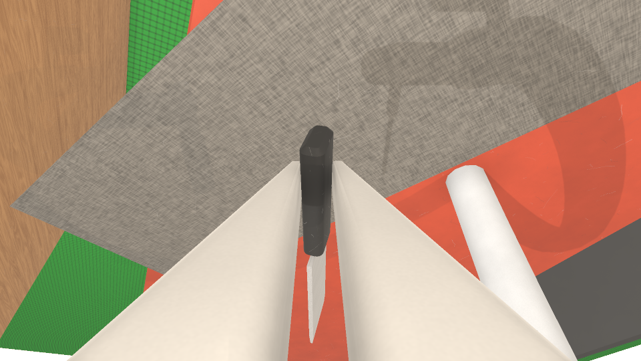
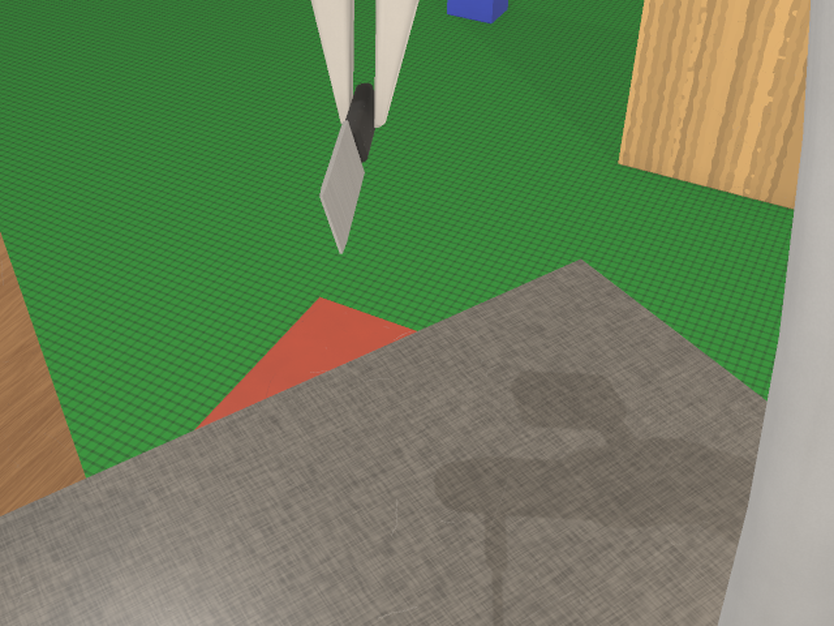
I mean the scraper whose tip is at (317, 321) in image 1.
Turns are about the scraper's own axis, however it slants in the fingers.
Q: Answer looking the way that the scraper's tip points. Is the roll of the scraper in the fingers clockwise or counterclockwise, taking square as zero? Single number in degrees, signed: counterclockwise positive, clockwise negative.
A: -15
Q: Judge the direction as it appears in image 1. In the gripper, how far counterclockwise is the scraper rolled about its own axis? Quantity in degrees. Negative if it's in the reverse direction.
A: -15
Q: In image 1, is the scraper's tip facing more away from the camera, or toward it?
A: away
